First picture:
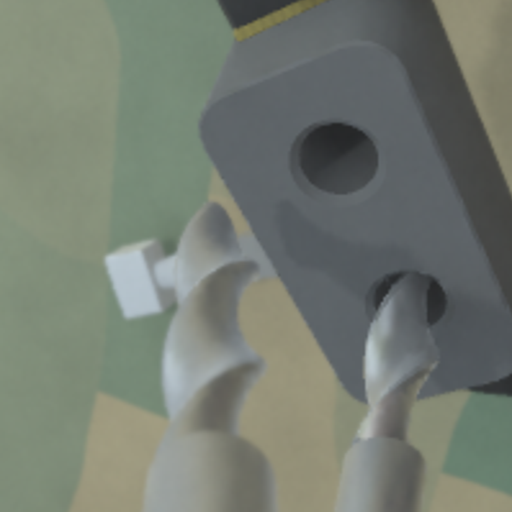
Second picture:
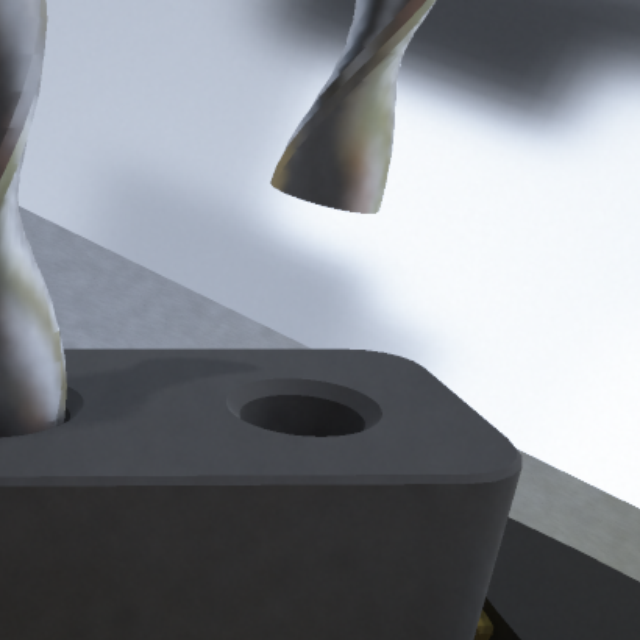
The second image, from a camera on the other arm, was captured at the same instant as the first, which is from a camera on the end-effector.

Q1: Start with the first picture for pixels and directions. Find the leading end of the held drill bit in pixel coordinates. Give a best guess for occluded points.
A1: [218, 239]

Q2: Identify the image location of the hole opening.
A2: [337, 164]

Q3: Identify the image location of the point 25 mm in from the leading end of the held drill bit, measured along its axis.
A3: [216, 324]

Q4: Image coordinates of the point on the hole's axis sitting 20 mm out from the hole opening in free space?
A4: [312, 258]

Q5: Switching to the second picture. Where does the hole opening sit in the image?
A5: [302, 404]

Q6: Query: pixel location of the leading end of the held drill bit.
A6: [324, 196]

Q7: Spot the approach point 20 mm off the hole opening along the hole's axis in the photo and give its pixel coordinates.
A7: [334, 124]

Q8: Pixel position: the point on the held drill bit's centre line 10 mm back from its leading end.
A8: [367, 68]

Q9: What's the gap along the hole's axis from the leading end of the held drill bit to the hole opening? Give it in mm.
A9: 14.4 mm

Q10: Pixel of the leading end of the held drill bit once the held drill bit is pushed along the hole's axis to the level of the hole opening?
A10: [306, 357]

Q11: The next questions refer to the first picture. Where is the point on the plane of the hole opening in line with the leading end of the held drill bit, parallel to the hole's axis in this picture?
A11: [242, 175]

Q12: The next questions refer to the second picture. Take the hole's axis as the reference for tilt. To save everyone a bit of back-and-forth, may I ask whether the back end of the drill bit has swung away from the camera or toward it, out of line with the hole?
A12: Toward

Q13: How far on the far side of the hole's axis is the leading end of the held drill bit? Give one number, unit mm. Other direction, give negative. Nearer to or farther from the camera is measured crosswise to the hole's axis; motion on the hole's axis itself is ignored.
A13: 12.3

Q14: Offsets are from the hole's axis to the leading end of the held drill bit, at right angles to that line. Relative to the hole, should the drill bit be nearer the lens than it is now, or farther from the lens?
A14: Nearer

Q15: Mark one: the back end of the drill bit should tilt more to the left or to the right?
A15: left

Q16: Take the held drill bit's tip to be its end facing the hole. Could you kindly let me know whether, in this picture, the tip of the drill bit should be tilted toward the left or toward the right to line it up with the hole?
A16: The tip should be tilted toward the right.

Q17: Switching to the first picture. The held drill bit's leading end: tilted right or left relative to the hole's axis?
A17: left

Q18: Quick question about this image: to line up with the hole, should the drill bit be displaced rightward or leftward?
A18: It should be displaced rightward.

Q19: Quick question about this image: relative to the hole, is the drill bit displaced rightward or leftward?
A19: It's displaced leftward.
